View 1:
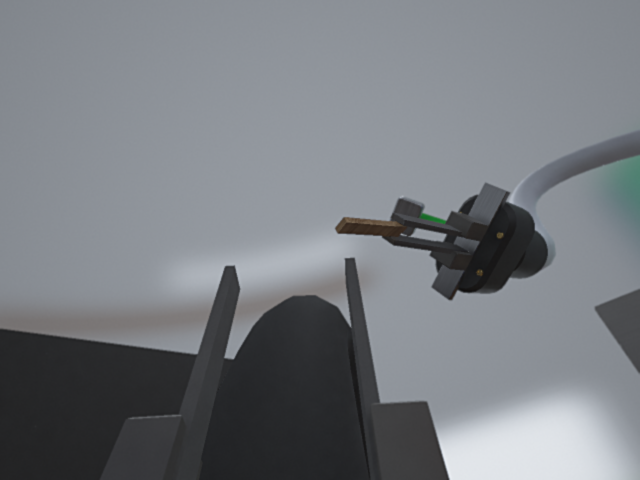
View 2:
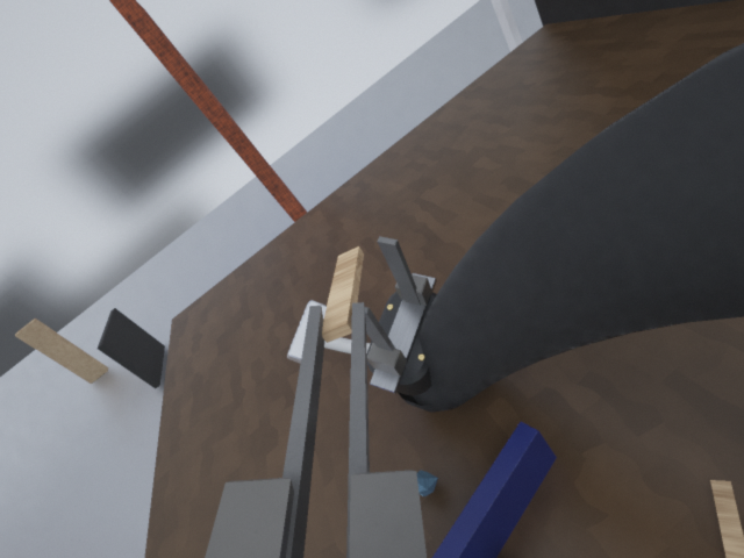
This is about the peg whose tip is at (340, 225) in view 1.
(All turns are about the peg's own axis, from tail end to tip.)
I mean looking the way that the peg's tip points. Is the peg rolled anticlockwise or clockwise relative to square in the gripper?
Anticlockwise
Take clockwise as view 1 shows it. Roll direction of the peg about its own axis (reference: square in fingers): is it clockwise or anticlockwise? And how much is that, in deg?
25° clockwise
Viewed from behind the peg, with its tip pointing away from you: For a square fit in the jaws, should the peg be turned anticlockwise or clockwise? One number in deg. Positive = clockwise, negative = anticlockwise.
25
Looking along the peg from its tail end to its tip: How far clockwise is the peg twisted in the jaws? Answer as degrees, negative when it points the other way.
-25
